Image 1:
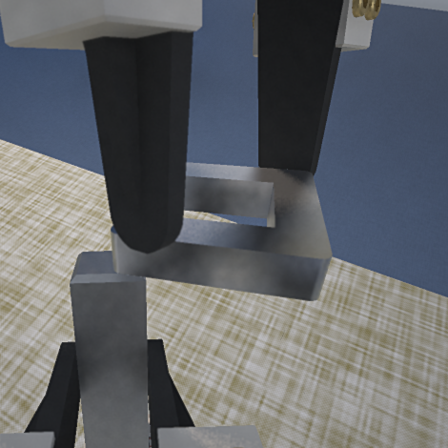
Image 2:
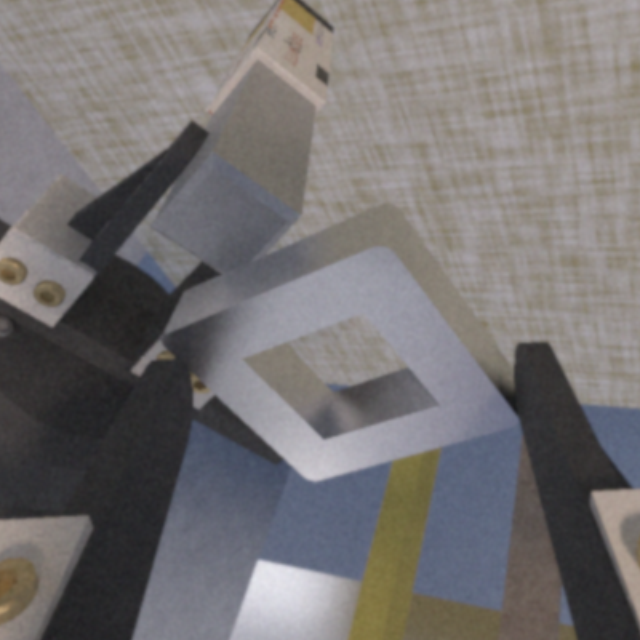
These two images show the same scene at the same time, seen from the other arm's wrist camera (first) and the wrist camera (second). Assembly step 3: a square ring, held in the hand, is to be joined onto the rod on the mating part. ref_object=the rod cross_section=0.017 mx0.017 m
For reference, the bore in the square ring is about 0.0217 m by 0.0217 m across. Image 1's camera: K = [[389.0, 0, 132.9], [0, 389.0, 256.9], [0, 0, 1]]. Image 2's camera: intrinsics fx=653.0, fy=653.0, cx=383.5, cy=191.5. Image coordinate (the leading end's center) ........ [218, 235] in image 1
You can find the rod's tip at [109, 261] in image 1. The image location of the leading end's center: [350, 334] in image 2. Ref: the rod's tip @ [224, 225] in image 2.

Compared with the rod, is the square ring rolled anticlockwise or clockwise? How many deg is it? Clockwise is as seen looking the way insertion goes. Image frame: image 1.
Clockwise, 17 deg
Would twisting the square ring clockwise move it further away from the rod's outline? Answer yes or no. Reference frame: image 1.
Yes
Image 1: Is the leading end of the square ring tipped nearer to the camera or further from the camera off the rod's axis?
Further
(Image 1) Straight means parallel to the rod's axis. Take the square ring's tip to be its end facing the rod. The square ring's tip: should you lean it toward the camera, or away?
toward
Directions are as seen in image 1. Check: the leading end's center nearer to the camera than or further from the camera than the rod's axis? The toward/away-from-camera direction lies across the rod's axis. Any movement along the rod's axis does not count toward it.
Further
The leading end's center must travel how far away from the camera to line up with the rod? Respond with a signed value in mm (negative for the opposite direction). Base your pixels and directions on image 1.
-2
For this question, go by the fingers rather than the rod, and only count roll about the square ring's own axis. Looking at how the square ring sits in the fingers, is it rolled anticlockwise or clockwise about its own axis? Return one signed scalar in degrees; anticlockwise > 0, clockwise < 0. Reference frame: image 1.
30
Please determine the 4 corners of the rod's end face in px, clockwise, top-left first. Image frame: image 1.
[82, 251], [137, 249], [139, 272], [76, 274]
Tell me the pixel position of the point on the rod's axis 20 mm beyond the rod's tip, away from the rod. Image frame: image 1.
[104, 178]
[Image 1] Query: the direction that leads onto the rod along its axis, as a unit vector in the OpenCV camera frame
[0.03, 0.93, 0.38]
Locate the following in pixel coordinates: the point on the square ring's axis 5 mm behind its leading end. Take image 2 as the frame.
[346, 358]
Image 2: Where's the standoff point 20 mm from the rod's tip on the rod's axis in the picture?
[198, 300]
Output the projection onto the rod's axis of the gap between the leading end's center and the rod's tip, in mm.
6 mm
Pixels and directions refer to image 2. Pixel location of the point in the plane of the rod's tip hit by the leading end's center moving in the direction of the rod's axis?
[350, 312]
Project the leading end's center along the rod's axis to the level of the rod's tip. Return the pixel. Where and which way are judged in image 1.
[217, 258]
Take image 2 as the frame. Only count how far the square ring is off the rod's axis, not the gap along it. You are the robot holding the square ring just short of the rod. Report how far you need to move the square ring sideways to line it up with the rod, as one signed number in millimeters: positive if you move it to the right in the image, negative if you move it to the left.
-22 mm
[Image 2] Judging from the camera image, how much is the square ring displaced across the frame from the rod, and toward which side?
22 mm toward the right
